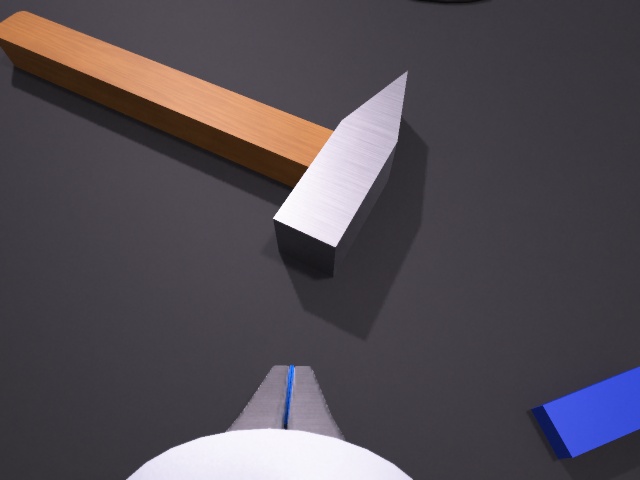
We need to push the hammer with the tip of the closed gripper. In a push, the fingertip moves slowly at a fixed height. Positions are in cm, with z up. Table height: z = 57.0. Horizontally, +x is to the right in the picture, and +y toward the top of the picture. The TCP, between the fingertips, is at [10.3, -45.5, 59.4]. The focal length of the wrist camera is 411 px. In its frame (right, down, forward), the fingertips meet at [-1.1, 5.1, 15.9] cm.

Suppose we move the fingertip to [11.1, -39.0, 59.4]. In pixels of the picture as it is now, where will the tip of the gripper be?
[313, 230]

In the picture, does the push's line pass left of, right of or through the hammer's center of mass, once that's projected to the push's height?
Through it

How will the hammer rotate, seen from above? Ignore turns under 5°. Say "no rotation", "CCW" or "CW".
no rotation

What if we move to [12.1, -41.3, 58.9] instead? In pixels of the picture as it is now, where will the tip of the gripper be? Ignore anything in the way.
[334, 279]

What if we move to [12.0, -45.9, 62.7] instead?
[338, 361]

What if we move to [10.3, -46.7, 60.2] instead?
[290, 401]

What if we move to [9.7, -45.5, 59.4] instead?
[276, 372]

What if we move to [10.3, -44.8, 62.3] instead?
[288, 332]

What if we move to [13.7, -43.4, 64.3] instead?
[393, 269]
